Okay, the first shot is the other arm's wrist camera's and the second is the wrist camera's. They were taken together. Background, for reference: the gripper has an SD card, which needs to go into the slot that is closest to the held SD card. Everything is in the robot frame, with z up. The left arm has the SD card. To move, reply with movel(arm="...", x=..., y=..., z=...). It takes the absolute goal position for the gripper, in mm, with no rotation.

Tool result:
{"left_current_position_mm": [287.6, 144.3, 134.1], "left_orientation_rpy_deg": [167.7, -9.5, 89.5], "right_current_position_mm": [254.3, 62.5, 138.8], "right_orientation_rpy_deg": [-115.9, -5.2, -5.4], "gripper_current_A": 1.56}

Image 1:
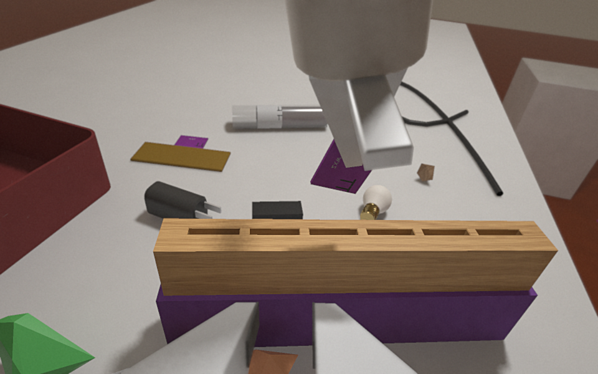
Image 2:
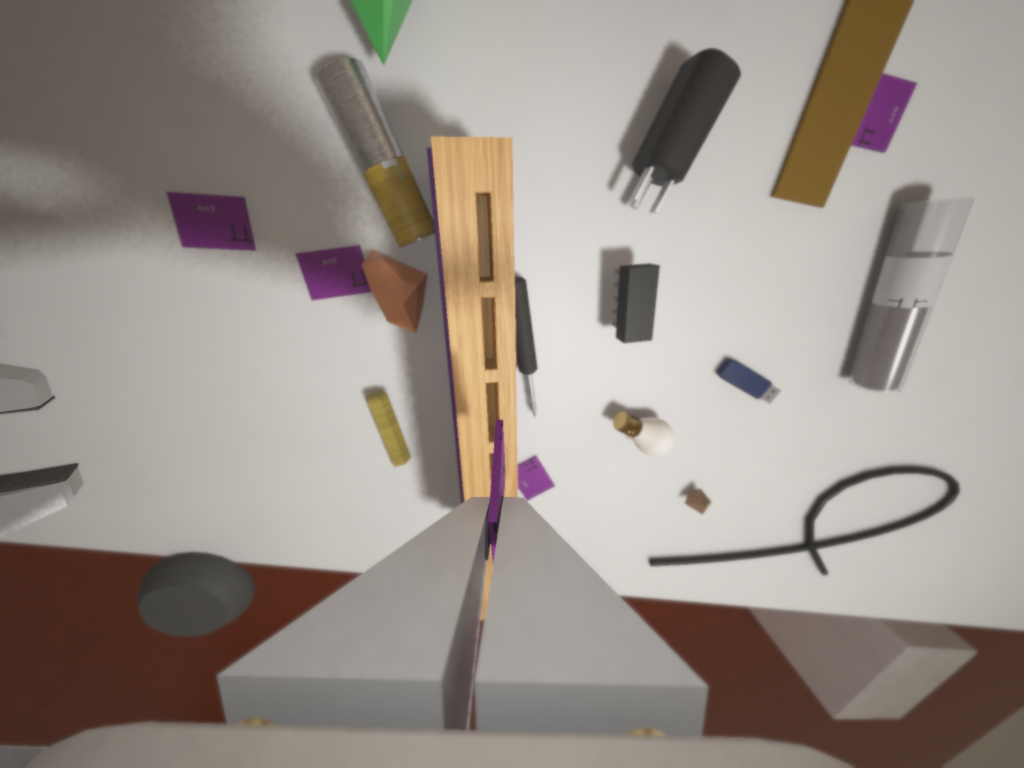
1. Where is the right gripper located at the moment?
[254.3, 62.5, 138.8]

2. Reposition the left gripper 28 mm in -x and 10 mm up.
movel(arm="left", x=259.6, y=144.3, z=144.1)
